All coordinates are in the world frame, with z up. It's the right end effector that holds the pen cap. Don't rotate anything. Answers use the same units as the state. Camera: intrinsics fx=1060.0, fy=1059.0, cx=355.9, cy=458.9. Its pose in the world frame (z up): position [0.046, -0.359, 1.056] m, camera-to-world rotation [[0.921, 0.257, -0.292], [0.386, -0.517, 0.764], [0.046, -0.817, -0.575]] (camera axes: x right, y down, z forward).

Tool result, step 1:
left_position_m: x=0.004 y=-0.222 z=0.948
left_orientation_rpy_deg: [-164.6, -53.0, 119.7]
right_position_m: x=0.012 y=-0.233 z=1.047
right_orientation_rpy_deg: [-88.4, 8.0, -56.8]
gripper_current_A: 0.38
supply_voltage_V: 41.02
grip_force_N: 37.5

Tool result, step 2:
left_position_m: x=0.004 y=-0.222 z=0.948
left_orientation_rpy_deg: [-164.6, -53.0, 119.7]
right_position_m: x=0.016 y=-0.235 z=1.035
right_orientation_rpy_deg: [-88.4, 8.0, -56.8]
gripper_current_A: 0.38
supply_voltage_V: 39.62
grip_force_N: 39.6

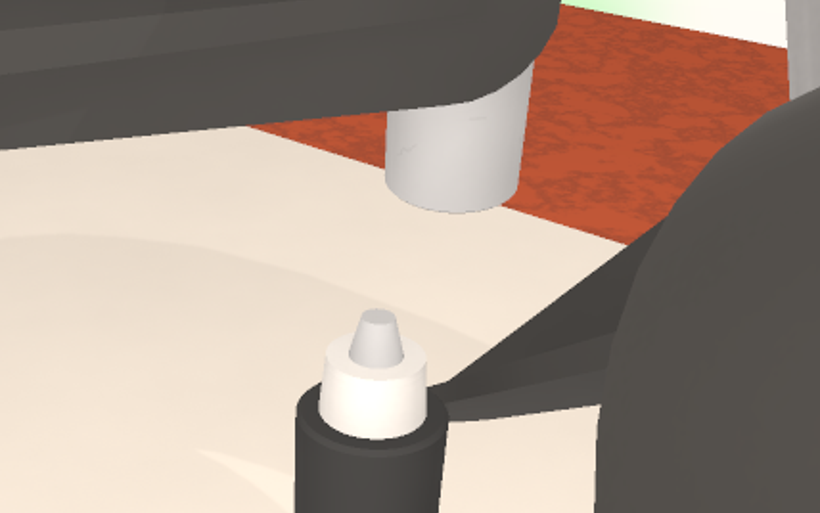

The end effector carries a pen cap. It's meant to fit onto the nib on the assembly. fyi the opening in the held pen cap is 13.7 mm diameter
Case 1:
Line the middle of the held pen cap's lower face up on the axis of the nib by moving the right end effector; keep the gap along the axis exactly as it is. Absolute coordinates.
x=0.017 y=-0.260 z=1.035
